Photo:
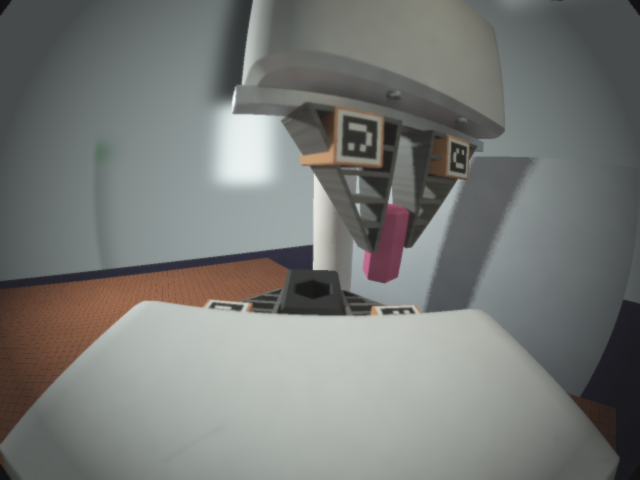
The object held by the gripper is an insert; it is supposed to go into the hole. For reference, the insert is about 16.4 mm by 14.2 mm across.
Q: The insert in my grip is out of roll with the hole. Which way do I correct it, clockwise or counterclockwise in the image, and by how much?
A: Clockwise, by 5°.

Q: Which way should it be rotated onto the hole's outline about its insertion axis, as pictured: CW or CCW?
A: CW

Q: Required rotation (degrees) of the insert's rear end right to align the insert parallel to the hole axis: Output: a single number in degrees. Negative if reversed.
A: -1

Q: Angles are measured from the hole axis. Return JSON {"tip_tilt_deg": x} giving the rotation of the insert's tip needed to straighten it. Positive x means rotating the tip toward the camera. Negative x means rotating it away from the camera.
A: {"tip_tilt_deg": 3}

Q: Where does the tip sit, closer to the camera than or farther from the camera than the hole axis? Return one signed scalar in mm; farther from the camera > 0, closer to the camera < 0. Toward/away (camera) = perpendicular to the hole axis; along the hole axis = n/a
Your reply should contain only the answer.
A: 7

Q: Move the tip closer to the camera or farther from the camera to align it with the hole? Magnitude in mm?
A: Closer, 7 mm

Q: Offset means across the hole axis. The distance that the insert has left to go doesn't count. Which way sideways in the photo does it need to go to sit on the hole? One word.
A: left

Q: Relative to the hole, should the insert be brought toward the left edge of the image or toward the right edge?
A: It should be brought toward the left edge.

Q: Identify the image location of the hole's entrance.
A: [313, 287]

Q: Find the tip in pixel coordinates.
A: [379, 275]

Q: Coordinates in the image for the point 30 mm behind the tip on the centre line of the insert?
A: [389, 209]

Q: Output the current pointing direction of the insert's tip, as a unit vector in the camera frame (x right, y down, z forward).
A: [-0.04, 0.93, 0.36]

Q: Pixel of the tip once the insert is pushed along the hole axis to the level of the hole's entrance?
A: [378, 285]
